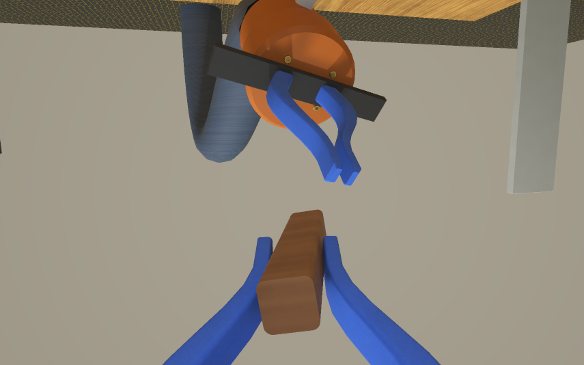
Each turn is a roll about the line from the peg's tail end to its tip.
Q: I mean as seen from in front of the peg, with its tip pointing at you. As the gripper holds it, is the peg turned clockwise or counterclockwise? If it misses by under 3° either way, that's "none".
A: Clockwise
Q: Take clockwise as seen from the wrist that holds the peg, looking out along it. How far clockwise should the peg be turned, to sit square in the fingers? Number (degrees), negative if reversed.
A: 9
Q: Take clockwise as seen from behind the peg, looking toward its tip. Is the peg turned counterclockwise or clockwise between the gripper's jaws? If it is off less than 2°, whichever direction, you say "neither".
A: Counterclockwise
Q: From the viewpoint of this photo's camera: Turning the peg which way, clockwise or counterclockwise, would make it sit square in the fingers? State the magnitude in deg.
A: 9° clockwise
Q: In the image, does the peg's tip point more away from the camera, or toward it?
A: Away
